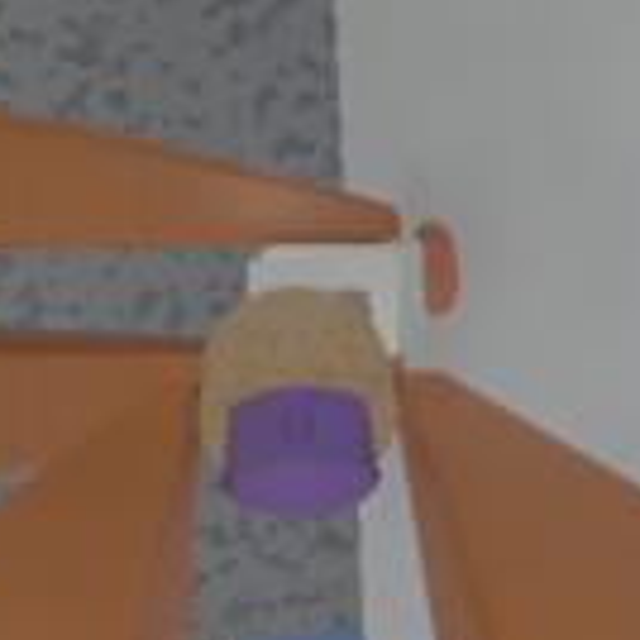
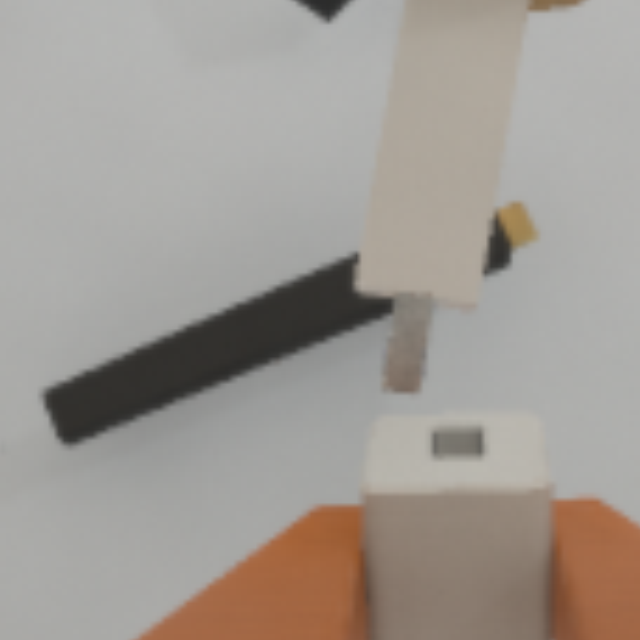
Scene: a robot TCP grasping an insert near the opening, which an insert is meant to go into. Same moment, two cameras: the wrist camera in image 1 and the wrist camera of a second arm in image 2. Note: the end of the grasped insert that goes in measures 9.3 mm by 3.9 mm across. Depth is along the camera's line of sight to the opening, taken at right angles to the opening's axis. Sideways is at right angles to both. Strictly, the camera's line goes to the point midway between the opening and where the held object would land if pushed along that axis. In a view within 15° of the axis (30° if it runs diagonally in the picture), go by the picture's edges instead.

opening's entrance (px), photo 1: [339, 304]
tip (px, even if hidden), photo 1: [289, 275]
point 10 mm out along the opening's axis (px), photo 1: [323, 312]
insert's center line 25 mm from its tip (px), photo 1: [292, 328]
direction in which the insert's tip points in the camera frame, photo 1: [-0.03, -0.35, 0.94]
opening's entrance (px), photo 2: [457, 440]
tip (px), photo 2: [399, 392]
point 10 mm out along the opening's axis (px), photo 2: [454, 346]
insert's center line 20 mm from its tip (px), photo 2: [434, 191]
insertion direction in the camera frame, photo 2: [0.03, 0.95, 0.32]
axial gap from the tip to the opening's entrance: 7.2 mm
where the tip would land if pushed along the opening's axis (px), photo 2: [402, 461]
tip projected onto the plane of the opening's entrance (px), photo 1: [302, 271]

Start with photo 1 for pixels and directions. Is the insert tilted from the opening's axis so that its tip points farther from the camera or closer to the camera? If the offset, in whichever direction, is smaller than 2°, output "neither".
farther

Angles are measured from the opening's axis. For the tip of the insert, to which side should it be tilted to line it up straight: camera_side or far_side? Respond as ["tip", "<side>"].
["tip", "camera_side"]

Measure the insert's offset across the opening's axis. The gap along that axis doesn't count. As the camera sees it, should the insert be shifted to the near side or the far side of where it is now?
the near side

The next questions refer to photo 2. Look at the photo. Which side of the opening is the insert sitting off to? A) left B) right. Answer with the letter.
A

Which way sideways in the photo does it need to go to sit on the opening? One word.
right
